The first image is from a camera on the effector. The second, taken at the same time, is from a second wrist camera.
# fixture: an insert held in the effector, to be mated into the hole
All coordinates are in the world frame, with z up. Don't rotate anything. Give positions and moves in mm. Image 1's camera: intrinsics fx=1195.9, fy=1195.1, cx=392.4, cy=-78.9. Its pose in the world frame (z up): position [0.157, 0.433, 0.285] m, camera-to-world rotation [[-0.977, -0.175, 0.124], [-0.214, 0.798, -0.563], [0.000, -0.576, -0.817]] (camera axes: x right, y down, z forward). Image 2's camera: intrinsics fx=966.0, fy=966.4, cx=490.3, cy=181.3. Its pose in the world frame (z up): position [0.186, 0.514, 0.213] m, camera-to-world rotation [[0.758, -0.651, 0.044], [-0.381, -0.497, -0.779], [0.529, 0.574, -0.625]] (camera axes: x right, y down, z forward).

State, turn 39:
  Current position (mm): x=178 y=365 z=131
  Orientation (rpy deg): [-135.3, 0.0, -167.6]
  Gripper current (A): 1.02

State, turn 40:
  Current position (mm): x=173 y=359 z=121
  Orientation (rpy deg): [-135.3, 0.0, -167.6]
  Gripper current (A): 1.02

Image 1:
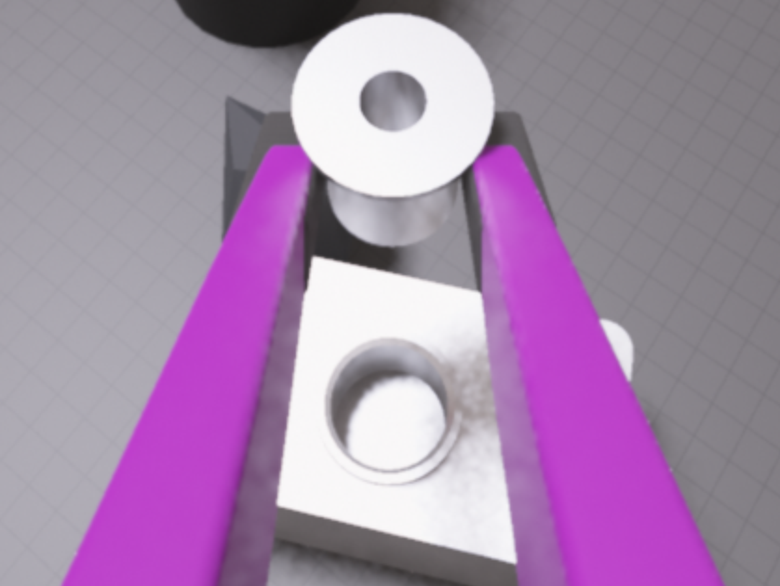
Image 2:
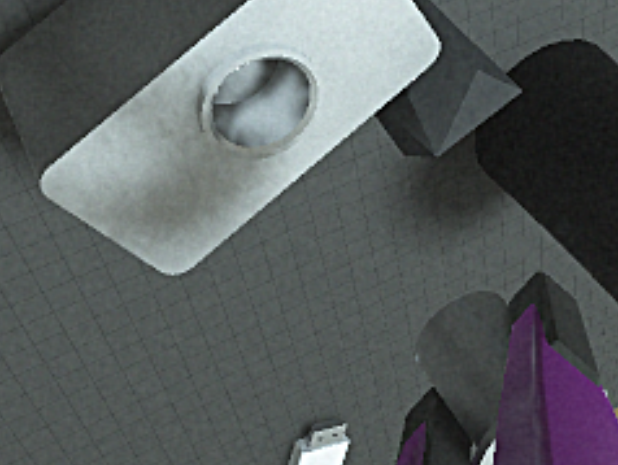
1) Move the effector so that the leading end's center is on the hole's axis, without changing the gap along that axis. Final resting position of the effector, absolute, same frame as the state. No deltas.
x=170 y=375 z=121
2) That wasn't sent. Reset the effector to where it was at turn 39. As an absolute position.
x=178 y=365 z=131
